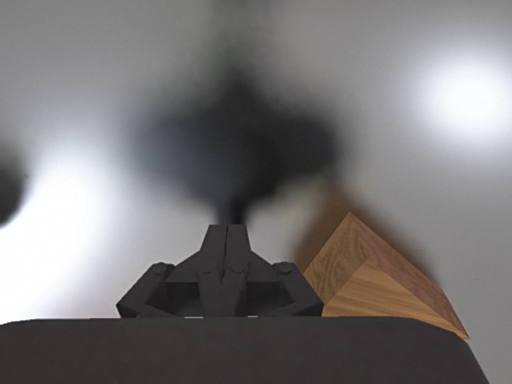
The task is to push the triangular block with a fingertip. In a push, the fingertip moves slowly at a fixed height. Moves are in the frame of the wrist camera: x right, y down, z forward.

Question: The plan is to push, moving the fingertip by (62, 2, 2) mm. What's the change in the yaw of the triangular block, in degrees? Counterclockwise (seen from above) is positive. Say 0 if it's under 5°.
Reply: -48

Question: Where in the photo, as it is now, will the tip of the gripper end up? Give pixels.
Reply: (381, 245)

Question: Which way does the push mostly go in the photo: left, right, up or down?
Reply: right

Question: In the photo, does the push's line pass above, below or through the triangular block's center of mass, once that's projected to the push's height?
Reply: Above it
